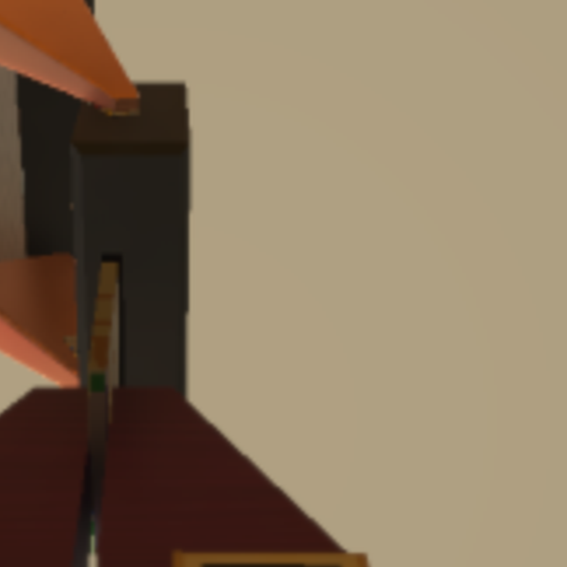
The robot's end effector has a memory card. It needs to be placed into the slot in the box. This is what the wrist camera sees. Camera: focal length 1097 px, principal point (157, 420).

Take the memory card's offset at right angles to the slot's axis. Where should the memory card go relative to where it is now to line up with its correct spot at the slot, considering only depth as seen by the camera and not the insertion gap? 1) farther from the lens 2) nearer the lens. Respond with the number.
1
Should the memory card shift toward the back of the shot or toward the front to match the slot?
Toward the back
